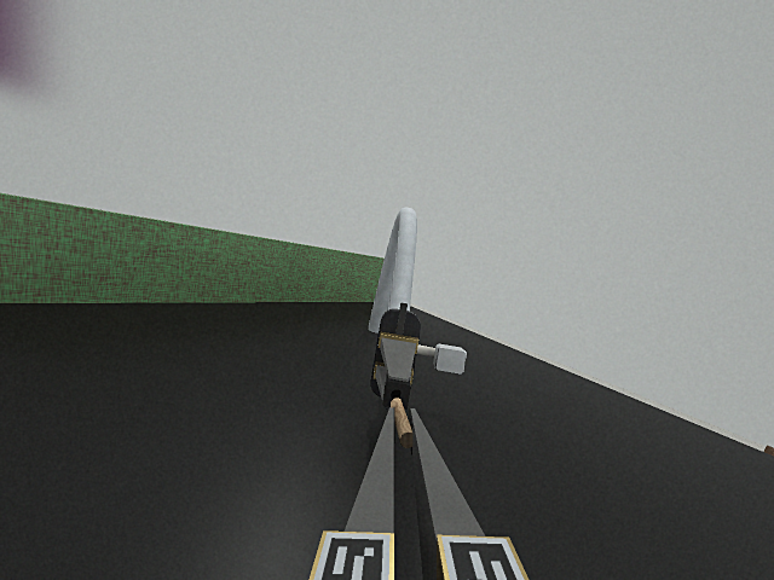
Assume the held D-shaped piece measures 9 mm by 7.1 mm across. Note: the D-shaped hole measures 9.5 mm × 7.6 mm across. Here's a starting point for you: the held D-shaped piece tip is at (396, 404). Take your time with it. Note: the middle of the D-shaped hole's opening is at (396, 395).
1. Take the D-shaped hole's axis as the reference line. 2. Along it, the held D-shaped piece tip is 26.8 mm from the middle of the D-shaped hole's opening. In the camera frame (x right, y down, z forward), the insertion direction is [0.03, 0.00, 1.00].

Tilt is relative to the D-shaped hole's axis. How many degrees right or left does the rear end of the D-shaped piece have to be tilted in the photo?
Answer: 8° left.
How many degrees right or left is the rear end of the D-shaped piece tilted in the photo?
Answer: 8° right.
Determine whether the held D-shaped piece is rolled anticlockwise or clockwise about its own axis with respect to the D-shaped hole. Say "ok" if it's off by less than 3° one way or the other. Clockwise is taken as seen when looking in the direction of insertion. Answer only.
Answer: Anticlockwise
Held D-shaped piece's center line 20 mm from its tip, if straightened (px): (397, 417)
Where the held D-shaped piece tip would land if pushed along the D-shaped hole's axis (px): (396, 390)
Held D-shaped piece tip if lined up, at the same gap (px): (397, 410)
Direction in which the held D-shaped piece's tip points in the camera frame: [-0.11, -0.03, 0.99]
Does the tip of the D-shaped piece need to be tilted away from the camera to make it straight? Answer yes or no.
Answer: yes
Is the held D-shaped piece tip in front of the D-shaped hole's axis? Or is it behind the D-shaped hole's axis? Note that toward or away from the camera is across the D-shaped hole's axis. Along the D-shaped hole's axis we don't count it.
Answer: In front
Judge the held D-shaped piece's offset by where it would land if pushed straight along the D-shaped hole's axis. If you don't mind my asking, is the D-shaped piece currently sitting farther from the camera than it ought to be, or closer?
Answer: closer
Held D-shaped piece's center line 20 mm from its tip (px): (401, 418)
